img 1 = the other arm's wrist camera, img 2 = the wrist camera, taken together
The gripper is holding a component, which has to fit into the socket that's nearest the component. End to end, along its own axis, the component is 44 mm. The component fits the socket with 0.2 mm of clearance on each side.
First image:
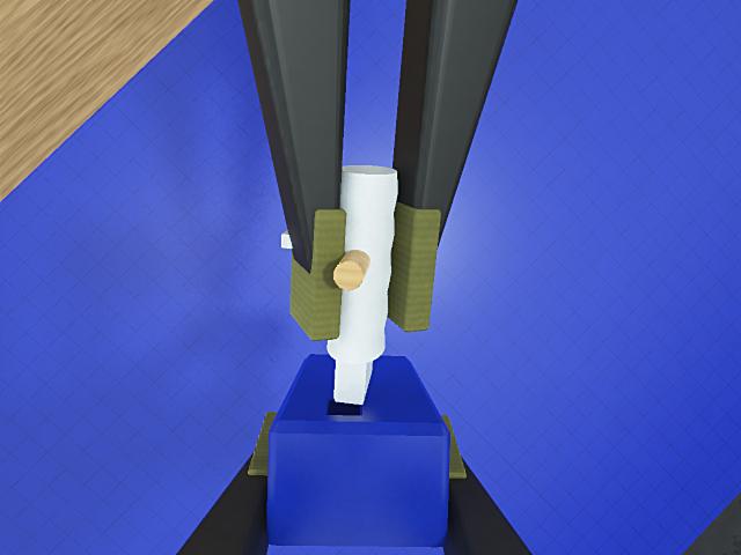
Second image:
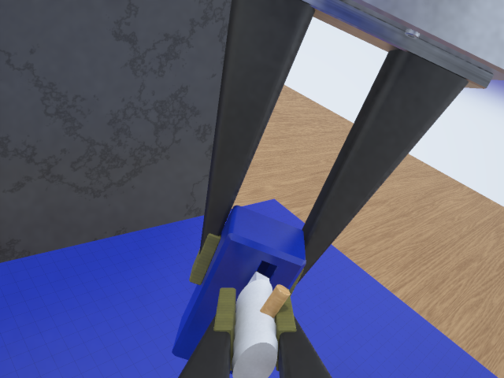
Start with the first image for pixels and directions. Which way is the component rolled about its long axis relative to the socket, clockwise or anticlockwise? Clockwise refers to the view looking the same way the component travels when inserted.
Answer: Clockwise
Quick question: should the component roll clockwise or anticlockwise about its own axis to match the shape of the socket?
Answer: Anticlockwise
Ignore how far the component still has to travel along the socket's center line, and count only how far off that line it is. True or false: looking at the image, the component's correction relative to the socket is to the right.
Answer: False
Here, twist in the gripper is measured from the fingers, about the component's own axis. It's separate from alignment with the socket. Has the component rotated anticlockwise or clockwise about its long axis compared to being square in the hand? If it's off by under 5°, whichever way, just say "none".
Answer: Clockwise
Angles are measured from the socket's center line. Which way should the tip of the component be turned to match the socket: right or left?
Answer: Right
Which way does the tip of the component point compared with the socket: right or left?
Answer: Left
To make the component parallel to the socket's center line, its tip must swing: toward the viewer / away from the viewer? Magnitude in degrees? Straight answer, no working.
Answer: 14.7° toward
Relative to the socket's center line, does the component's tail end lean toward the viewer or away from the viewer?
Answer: Toward
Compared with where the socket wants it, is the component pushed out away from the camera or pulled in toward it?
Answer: Pushed out
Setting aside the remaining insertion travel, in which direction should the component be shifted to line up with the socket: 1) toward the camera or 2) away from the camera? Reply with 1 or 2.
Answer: 1
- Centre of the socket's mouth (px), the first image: [343, 405]
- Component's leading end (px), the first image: [353, 389]
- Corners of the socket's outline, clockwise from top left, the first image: [329, 397], [359, 397], [360, 415], [326, 414]
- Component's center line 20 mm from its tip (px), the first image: [359, 295]
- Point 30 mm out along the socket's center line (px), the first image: [348, 250]
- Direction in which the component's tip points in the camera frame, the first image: [-0.07, 0.96, 0.28]
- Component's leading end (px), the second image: [253, 286]
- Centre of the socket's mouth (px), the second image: [262, 276]
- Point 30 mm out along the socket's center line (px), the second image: [258, 341]
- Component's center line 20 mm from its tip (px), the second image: [254, 316]
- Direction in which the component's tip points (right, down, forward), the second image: [-0.01, -0.26, 0.97]
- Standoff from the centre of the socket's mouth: 2.2 mm
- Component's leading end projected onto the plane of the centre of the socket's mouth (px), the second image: [254, 282]
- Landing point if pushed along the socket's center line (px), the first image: [353, 400]
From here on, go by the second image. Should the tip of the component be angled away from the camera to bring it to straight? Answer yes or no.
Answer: no
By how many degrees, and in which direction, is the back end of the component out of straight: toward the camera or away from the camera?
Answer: 14.5°, toward the camera
